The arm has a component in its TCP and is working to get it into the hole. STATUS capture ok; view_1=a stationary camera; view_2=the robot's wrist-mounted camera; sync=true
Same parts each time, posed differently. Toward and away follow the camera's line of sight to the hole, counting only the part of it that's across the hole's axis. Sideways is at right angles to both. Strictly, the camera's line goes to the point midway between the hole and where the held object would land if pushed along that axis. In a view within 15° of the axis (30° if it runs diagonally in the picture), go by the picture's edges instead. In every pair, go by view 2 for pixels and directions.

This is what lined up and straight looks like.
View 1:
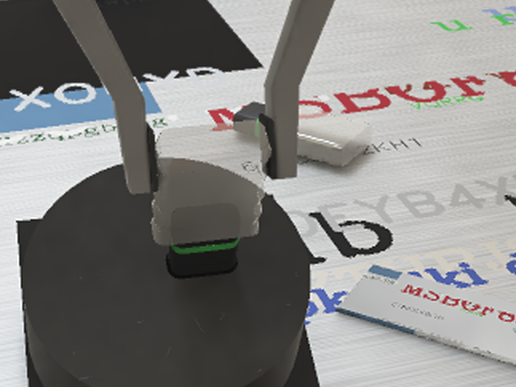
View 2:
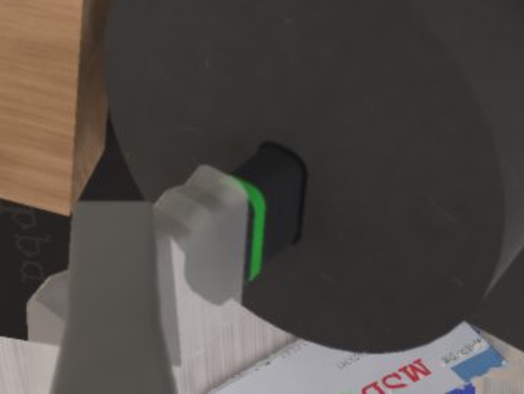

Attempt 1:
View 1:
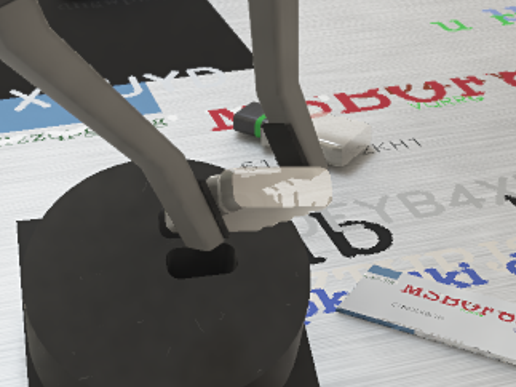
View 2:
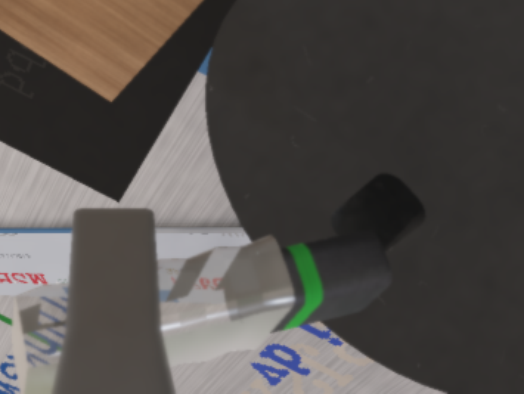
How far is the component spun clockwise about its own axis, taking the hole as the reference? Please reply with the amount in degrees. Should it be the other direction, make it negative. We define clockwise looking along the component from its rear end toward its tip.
-2

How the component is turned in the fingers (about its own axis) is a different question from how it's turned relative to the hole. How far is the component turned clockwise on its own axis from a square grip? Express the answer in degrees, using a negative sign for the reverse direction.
30

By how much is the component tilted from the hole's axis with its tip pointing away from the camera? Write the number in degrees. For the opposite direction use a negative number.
-17

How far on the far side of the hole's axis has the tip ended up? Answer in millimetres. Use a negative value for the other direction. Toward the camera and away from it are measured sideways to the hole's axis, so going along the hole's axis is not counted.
-3

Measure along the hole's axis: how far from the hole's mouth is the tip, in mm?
12 mm
